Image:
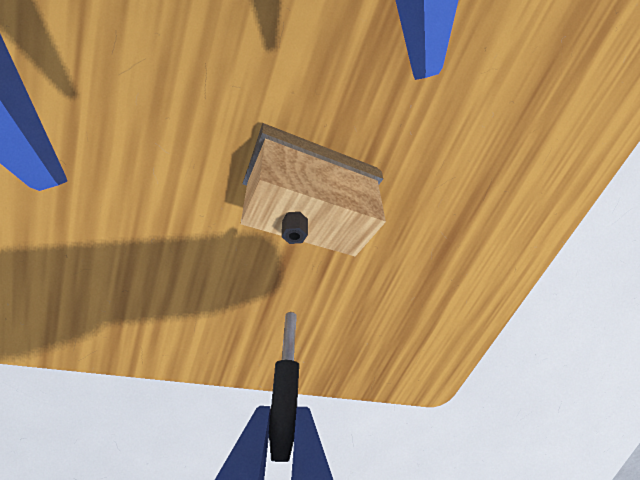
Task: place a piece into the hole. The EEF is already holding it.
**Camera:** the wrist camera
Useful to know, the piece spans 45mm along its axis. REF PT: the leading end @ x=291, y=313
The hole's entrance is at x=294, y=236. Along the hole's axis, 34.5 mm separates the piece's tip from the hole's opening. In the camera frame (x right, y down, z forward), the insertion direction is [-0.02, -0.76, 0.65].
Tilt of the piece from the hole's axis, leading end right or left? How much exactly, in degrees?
2 degrees right
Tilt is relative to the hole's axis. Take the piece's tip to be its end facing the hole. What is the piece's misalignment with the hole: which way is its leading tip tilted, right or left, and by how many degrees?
Right, 2 degrees
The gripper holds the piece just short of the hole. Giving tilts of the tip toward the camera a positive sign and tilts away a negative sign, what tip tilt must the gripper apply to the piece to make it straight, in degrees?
-2°
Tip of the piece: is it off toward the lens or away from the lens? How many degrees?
Toward the lens, 2°
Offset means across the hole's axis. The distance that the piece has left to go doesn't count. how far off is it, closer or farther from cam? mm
farther, 2.3 mm
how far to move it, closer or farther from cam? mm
closer, 2.3 mm
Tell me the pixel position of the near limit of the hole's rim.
x=294, y=232
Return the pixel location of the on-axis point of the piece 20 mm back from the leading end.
x=286, y=370
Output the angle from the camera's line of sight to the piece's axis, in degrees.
63
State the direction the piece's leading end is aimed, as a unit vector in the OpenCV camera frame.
[0.02, -0.78, 0.63]
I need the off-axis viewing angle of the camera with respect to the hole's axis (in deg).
49
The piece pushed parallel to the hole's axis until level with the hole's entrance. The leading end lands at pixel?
x=293, y=239
